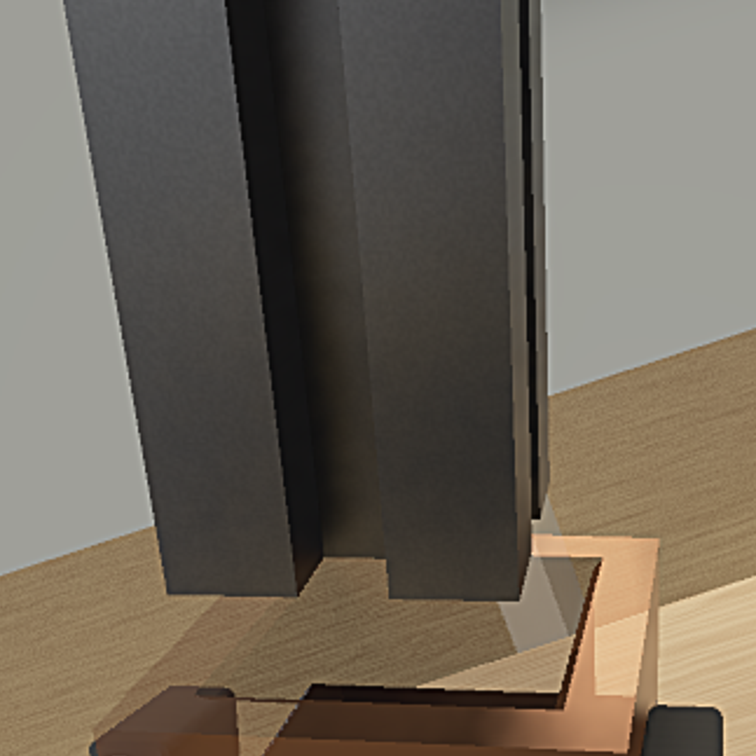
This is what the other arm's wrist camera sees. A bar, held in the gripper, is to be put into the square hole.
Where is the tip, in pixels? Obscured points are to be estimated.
(382, 531)

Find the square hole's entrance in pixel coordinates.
(423, 617)

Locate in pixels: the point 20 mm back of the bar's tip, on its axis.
(364, 325)

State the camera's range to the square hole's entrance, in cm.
11.5 cm

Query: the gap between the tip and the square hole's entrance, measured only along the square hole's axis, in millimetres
9.7

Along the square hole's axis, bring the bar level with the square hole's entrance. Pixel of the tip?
(391, 620)

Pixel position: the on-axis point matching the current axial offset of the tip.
(415, 529)

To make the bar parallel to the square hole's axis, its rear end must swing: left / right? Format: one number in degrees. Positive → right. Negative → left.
-1

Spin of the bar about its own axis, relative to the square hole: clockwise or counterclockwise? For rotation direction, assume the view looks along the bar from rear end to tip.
counterclockwise

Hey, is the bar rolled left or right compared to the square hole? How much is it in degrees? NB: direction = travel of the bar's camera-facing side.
4° right

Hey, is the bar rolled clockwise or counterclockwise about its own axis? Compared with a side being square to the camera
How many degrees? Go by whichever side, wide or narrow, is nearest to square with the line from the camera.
14° clockwise
